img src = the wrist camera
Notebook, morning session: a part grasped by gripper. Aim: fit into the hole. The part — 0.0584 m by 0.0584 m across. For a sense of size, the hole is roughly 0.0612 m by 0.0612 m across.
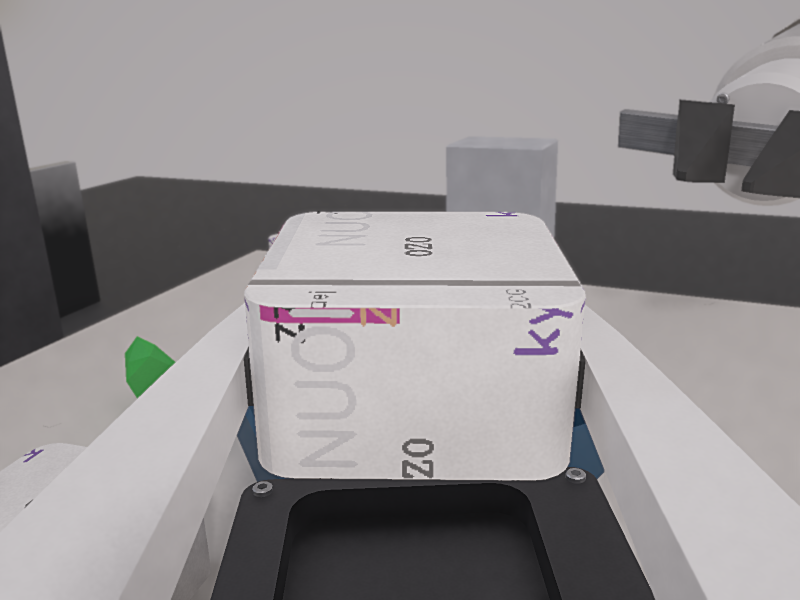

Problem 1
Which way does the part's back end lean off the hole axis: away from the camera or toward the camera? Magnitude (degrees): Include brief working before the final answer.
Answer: If it were straight, the part would be seen about 62° from end-on
It's seen about 60° from end-on
Its back end leans 62 - 60 = 2° toward the camera, so its lower end points away from the camera
Answer: Toward, 2°
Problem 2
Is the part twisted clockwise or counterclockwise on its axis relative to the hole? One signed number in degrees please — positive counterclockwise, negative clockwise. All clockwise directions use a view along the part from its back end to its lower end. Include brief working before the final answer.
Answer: Across its lower end, its midline runs from (278, 398) to (549, 400)
Matched to the hole, that would run from (277, 401) to (548, 396)
So it's rolled about 3° clockwise
Answer: -3
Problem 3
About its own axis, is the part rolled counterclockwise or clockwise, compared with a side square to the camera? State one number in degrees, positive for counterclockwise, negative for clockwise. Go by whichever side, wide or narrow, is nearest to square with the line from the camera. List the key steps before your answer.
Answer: Across its lower end, its midline runs from (278, 398) to (549, 400)
Square to the camera, that would run from (278, 398) to (549, 400)
So it's rolled about 0°
Answer: 0
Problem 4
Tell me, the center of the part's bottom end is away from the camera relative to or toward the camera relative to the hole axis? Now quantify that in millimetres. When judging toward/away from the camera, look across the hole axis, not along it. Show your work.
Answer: Lower end at (413, 399), hole at (414, 564)
Gap along the axis ≈ 38.7 mm
Pushed straight in, it lands at (417, 546)
Its miss has a component of 17.9 px away from the camera
Scale that way ≈ 2.91 px/mm
Offset = 17.9 / 2.91 = 6.2 mm
Answer: Away, 6.2 mm
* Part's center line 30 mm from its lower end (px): (414, 268)
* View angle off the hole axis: 50°
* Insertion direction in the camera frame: [0.03, 0.94, 0.34]
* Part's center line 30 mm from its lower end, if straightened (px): (409, 266)
